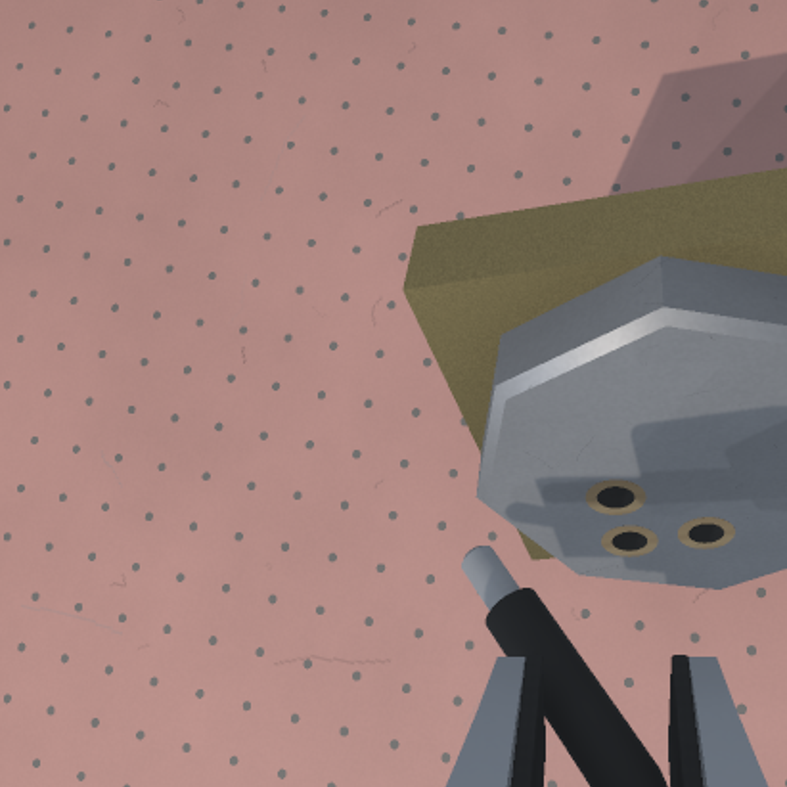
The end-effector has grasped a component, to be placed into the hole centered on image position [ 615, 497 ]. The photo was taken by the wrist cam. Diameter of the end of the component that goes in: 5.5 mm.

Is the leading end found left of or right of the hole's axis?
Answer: Left
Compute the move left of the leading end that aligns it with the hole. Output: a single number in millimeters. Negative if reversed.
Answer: -21.6
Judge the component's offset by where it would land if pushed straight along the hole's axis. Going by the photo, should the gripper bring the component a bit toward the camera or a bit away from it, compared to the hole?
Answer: A bit toward the camera, 2.1 mm.
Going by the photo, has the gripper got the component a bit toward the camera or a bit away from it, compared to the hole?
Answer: A bit away from the camera, 2.1 mm.
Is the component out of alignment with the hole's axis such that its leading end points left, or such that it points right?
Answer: Left
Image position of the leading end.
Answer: (474, 554)
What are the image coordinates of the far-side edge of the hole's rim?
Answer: (614, 508)
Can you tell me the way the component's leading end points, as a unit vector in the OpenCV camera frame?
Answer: [-0.56, -0.61, 0.56]
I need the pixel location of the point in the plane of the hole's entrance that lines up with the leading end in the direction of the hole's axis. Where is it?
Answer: (481, 498)
